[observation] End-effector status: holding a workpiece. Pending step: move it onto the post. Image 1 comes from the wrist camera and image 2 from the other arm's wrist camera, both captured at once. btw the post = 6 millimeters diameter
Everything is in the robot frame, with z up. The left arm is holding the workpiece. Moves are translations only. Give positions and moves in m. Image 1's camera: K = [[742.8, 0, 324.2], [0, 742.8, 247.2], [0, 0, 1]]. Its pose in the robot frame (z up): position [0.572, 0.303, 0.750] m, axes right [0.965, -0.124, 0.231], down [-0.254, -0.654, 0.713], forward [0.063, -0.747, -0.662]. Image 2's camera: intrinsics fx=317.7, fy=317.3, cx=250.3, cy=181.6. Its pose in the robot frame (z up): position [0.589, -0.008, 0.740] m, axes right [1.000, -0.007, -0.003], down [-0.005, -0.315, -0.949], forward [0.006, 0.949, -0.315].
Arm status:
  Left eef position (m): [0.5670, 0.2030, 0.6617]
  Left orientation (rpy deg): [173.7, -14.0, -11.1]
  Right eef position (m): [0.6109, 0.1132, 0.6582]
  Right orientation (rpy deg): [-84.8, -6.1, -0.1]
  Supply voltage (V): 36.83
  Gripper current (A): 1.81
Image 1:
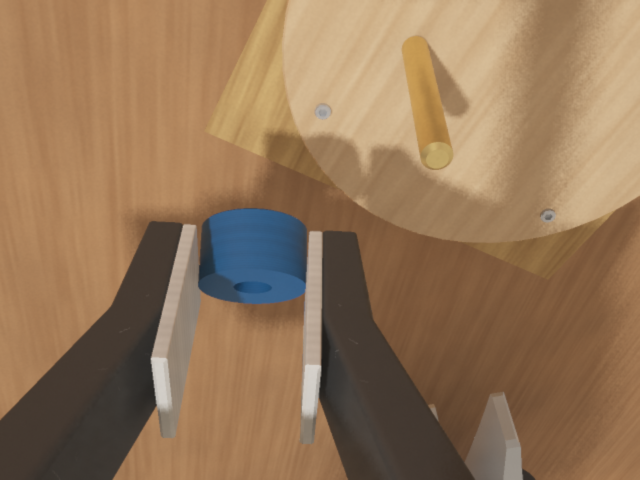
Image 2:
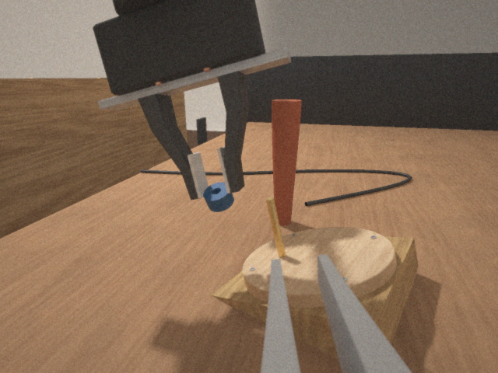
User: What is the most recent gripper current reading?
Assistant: 1.81 A
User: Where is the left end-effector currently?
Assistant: [0.5670, 0.2030, 0.6617]
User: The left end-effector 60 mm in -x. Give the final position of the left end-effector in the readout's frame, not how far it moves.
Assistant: [0.5070, 0.2030, 0.6617]
